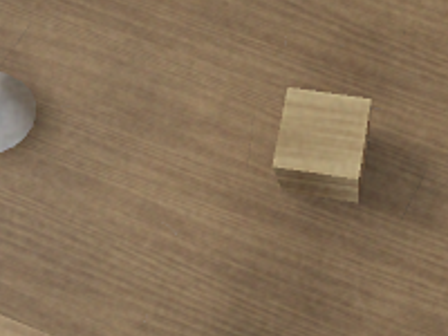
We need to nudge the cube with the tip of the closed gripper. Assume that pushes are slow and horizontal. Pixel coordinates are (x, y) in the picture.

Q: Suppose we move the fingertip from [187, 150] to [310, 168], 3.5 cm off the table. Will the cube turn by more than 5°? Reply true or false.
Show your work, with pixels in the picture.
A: In the picture, it goes mostly right.
The center of mass is at [324, 147]. Projected to the push's height, it's at [323, 136].
The push's line passes below the center of mass.
Pushing right, below the center of mass, turns it counterclockwise.
Answer: true
